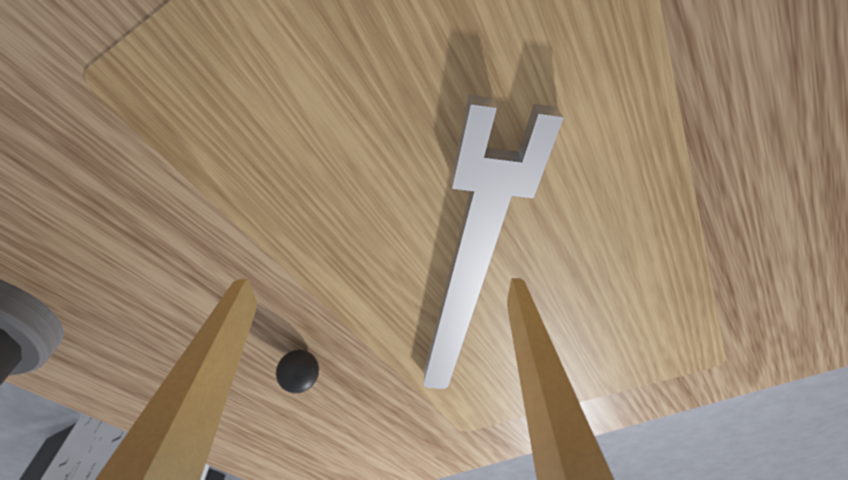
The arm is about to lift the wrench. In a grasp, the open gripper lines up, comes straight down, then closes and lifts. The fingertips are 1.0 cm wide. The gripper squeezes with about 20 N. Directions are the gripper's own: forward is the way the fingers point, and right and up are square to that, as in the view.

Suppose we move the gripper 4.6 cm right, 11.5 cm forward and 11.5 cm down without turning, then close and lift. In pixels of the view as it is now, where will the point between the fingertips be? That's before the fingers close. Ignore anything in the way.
(480, 280)

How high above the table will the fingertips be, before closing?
0.4 cm

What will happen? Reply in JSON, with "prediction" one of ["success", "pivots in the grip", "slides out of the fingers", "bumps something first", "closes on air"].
{"prediction": "success"}
